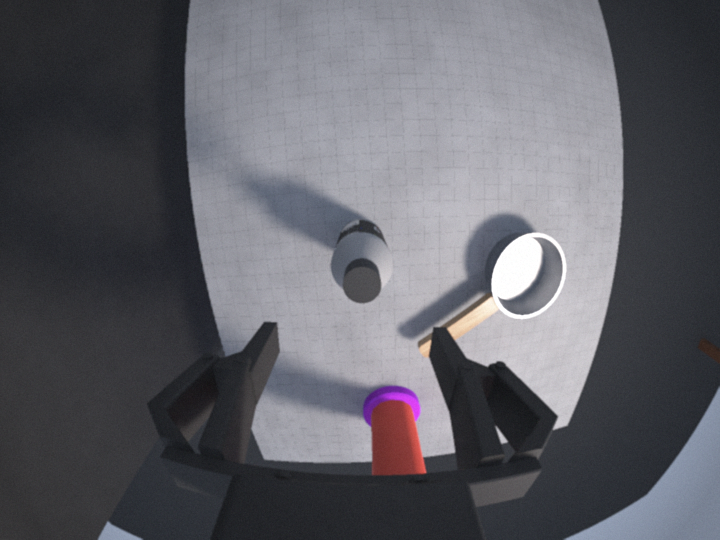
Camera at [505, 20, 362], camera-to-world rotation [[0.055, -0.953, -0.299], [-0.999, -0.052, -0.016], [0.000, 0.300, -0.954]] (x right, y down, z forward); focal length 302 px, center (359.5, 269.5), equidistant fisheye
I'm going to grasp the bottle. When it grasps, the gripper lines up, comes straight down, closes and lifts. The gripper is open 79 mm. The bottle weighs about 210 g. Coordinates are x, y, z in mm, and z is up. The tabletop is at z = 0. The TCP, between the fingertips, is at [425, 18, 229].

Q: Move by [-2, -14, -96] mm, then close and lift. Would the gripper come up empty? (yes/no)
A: no
